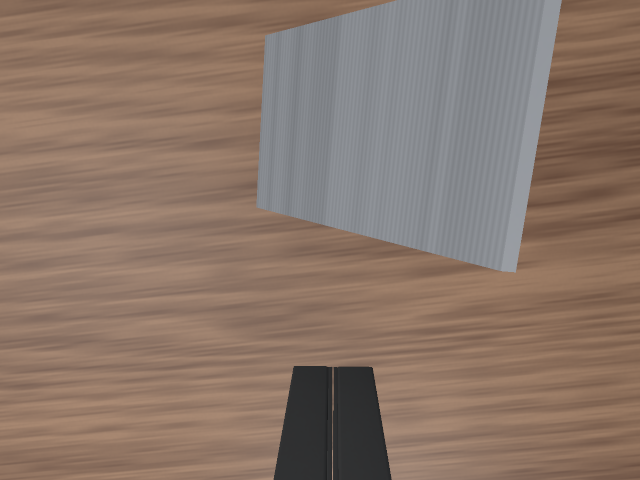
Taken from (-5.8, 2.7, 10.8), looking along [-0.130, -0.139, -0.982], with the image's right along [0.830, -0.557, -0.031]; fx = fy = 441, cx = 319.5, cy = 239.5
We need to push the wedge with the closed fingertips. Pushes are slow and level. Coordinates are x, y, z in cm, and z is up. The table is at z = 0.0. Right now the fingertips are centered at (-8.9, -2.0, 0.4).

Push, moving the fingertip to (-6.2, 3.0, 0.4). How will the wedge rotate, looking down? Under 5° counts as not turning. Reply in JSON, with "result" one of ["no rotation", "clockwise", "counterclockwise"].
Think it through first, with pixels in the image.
The push goes from (332, 381) to (311, 153).
In the image, it goes mostly up.
The center of mass is at (389, 130). Projected to the push's height, it's at (382, 133).
The push's line passes left of the center of mass.
Pushing up, left of the center of mass, turns it clockwise.
Answer: {"result": "clockwise"}
